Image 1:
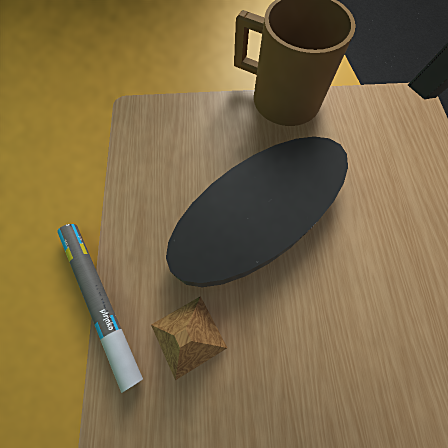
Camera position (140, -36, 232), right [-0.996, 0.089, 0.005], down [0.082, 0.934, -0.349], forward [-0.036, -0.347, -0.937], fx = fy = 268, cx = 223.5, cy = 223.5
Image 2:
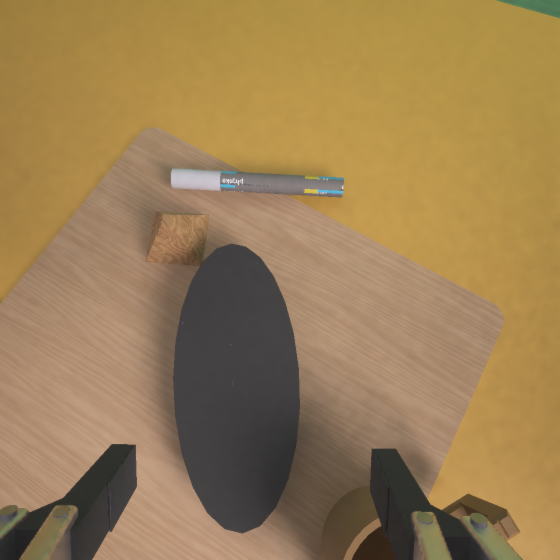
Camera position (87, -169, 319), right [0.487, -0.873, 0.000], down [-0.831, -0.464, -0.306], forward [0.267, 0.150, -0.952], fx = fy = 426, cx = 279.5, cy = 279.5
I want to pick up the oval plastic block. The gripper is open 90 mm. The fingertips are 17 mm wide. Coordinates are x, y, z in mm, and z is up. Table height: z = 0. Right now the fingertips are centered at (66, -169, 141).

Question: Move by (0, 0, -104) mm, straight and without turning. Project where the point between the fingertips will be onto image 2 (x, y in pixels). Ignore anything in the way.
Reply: (263, 448)

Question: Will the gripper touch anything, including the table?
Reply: Yes

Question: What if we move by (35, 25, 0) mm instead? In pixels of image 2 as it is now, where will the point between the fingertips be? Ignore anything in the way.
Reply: (242, 356)

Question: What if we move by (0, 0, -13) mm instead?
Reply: (255, 464)
